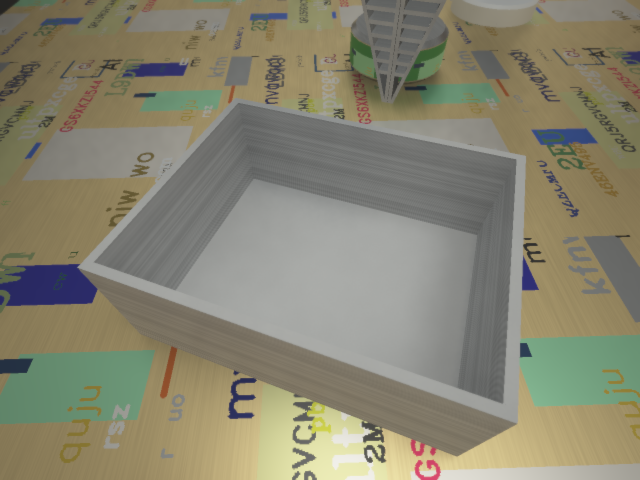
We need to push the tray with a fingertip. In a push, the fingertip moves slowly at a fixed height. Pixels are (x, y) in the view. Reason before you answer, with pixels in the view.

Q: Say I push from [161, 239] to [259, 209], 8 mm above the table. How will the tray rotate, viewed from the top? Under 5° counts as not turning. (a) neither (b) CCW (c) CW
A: Center of mass: [327, 257]
Looking along the push, its line passes 57 mm left of the center of mass.
Pushing on the left turns it clockwise.
Answer: c
